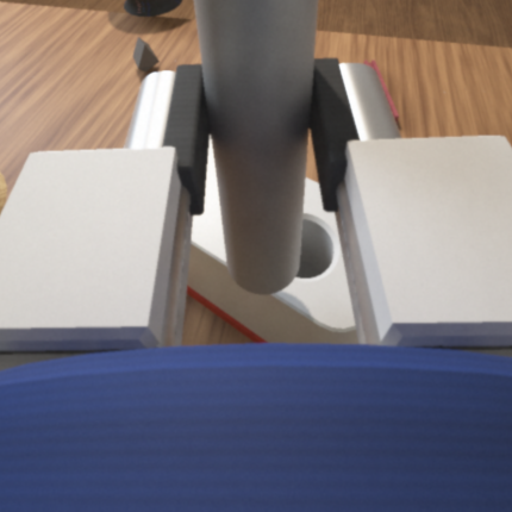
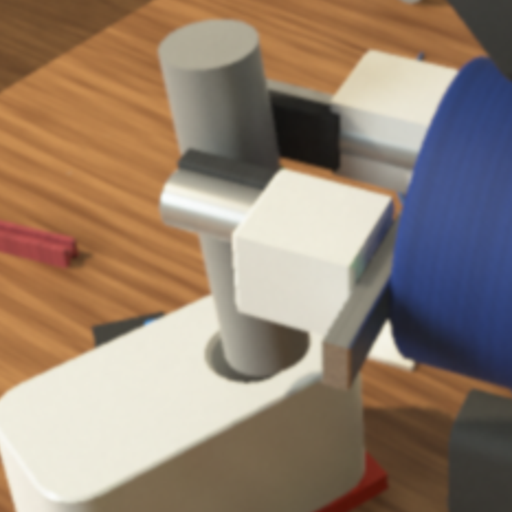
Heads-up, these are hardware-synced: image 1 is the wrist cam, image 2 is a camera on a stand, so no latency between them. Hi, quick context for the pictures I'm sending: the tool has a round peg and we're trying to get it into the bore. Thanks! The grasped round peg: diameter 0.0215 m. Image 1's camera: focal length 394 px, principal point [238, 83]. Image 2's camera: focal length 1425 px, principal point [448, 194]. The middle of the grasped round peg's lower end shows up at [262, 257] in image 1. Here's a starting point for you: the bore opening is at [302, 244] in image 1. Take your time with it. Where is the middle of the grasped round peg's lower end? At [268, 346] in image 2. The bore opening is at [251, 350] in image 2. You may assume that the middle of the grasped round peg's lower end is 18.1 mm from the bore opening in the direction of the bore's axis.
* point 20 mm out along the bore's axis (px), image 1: [305, 213]
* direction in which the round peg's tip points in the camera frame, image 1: [0.05, 0.81, 0.58]
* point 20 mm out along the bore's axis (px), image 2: [244, 293]
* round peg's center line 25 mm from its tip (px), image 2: [252, 267]
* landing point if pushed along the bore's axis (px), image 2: [273, 397]
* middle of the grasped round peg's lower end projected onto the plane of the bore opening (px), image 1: [263, 284]
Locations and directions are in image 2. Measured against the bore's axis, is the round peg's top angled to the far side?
yes
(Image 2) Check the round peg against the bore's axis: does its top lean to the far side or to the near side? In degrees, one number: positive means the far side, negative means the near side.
3
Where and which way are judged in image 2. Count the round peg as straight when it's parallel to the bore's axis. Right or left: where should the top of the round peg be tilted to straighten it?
right
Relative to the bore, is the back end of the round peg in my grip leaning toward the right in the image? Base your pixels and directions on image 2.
No
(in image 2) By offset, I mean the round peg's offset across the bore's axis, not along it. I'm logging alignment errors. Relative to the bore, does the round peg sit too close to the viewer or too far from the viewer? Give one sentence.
It sits too close to the viewer.
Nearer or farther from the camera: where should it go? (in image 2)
farther
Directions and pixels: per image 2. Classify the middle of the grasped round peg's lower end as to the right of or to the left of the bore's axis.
right
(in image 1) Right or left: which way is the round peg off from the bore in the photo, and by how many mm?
Left, 12 mm
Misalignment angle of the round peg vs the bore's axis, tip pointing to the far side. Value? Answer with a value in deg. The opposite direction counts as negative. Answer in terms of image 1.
-5
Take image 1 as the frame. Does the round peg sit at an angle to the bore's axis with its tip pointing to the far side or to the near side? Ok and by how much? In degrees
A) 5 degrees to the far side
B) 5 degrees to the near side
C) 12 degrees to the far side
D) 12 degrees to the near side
B
